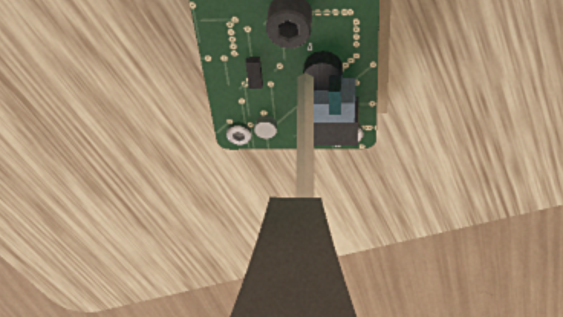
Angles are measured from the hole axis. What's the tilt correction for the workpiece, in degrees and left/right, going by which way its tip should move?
2° right

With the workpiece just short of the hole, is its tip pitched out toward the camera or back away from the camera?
Back away from the camera

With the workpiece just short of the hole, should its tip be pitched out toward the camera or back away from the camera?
Out toward the camera

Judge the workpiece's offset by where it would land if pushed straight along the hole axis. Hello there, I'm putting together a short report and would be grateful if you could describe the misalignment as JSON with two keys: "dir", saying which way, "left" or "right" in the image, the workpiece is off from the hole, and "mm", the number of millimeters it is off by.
{"dir": "right", "mm": 3.9}

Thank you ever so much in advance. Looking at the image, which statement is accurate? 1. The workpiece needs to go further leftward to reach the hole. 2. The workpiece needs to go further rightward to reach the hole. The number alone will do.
1

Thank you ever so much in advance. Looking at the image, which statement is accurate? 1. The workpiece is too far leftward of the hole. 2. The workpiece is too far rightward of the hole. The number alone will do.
2
